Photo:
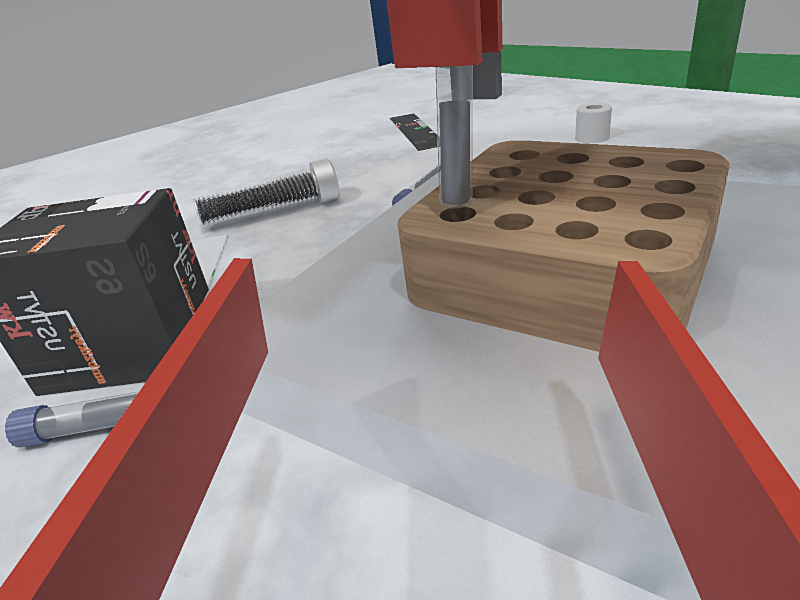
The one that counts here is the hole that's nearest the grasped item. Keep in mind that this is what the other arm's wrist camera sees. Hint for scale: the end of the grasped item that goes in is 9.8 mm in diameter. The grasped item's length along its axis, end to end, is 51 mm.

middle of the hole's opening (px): [457, 214]
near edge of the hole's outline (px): [458, 221]
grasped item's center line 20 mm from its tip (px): [454, 134]
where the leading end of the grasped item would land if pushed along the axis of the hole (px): [456, 214]
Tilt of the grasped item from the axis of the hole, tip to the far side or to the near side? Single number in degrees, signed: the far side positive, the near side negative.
-5.6
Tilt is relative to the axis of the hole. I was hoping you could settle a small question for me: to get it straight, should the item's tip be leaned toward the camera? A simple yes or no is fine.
No
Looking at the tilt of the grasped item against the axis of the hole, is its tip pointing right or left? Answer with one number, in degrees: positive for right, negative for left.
-3.4
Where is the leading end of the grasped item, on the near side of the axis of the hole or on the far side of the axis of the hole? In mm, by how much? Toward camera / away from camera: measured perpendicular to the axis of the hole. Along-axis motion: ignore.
far side, 0.1 mm
